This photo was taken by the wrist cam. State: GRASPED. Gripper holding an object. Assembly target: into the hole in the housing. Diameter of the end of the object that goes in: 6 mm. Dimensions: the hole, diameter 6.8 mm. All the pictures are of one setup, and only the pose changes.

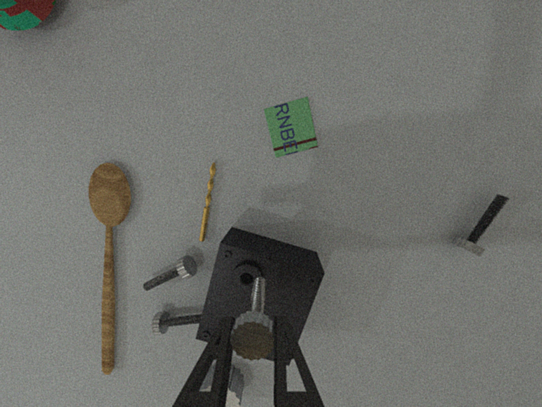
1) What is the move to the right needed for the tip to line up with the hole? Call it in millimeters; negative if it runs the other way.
-7
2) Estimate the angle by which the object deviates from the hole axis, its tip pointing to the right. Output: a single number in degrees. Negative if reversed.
-1
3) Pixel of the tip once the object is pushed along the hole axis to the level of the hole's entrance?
(261,272)
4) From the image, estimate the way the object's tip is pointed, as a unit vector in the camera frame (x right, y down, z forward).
[0.02, -0.16, 0.99]
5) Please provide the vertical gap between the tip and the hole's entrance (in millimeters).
9 mm

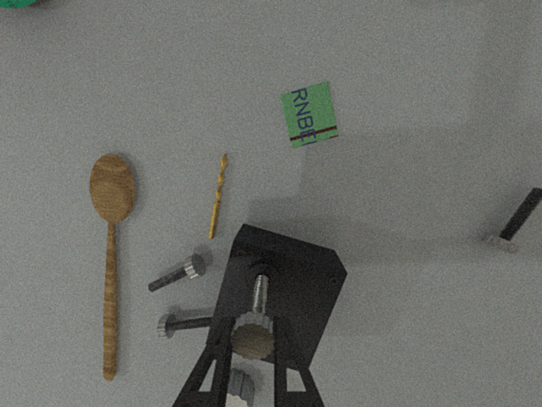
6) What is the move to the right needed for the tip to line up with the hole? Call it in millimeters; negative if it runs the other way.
0
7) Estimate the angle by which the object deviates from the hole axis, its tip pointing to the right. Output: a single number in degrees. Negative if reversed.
0
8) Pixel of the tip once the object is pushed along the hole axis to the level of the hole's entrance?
(262,279)
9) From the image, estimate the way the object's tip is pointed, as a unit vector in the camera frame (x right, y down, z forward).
[0.05, -0.21, 0.98]
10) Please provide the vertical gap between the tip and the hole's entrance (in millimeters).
1 mm

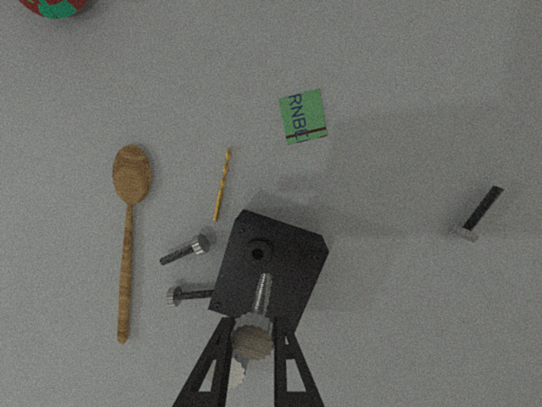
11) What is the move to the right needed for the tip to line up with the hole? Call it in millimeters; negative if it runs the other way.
-7
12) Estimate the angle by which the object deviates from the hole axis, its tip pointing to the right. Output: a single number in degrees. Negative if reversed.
2
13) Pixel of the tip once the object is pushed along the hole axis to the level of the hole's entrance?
(269,256)
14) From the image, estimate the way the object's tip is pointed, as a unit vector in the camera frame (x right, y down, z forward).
[0.12, -0.25, 0.96]
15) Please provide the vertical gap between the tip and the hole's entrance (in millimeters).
22 mm

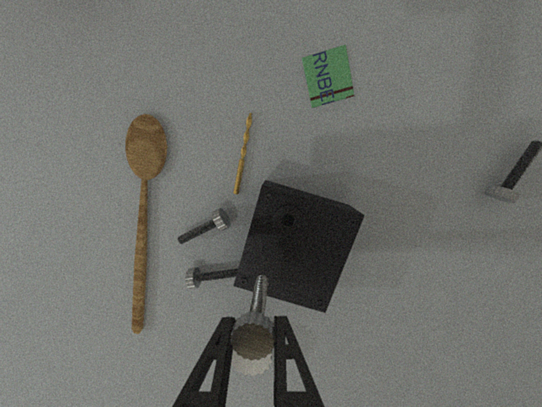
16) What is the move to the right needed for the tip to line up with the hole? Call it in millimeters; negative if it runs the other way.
11
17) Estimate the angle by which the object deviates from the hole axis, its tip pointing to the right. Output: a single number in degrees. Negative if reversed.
0
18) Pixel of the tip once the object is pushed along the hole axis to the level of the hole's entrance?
(265,262)
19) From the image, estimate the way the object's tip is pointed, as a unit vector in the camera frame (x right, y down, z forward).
[0.05, -0.20, 0.98]
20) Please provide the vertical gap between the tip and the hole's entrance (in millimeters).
18 mm
